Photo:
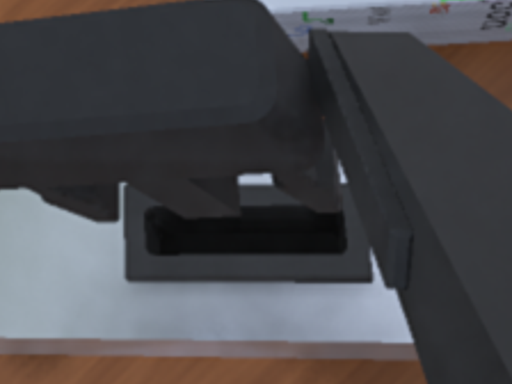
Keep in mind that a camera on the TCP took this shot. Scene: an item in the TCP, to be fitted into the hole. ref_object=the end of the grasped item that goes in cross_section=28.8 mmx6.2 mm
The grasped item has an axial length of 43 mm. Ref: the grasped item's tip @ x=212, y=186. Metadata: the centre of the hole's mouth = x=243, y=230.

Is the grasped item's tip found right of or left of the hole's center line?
Left
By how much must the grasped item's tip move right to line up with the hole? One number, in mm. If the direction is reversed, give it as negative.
1.5
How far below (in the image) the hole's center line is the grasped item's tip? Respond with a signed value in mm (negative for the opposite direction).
5.8
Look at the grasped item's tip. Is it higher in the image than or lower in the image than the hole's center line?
Lower
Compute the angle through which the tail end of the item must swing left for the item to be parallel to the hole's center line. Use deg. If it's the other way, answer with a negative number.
-13
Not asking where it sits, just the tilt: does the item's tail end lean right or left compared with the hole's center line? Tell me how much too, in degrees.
Left, 13°
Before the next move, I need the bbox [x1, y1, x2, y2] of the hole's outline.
[143, 204, 348, 255]
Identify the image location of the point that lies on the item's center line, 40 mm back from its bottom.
x=65, y=84
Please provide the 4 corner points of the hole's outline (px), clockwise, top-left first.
x=143, y=206, x=343, y=204, x=348, y=255, x=145, y=255
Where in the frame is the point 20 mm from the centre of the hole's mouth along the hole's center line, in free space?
x=238, y=205
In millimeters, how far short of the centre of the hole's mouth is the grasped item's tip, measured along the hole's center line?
Can't tell exactly when looking along the axis: probably 46 to 66 mm. A side view would help.
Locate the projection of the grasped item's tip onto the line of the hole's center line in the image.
x=222, y=129
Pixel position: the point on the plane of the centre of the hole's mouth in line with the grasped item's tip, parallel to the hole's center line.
x=236, y=271
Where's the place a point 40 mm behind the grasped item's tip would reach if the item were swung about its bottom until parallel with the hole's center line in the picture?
x=180, y=76
